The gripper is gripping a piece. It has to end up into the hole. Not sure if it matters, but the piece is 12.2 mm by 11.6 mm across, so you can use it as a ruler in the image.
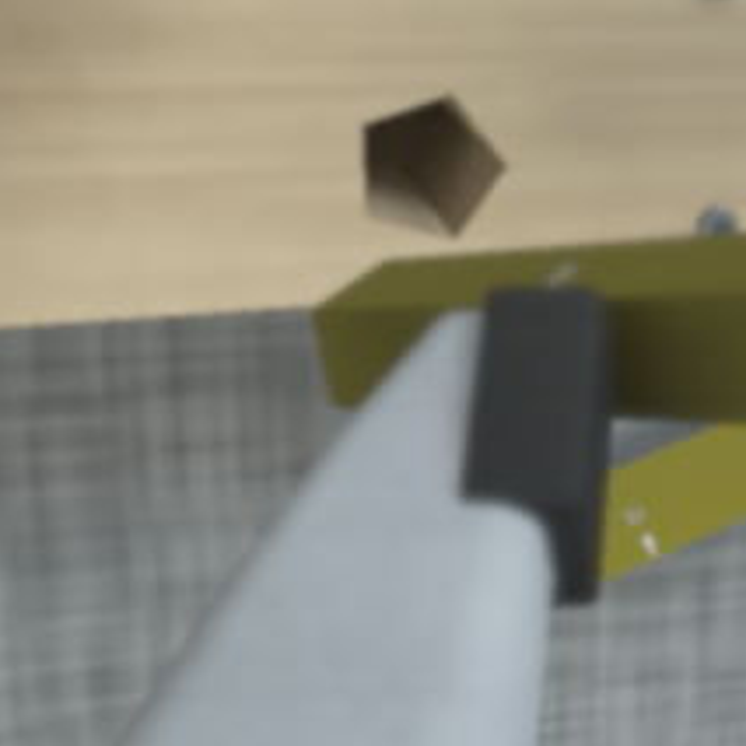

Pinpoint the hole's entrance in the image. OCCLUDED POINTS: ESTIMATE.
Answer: [429, 169]
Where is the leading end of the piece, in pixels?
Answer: [376, 342]
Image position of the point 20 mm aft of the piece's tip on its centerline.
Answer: [530, 340]
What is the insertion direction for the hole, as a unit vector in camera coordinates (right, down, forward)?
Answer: [-0.39, -0.34, 0.86]
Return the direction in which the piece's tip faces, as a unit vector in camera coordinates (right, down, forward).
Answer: [-0.71, -0.01, 0.70]
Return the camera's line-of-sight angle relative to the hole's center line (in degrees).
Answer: 17
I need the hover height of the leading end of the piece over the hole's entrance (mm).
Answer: 27
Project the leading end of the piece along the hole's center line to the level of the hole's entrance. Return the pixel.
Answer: [328, 248]
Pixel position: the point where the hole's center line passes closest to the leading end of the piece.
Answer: [494, 248]
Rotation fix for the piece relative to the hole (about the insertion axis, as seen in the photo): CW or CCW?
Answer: CW
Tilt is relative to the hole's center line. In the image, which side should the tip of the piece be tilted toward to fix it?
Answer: Right
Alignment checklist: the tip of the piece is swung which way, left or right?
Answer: left
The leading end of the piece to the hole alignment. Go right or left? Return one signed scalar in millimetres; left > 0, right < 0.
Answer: -10
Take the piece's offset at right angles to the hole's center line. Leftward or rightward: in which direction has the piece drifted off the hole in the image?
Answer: Leftward
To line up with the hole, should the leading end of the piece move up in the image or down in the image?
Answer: up
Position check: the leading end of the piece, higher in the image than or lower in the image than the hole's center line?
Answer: lower
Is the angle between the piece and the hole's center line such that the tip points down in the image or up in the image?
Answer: down
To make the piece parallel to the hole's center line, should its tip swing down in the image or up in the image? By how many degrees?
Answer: 14° up
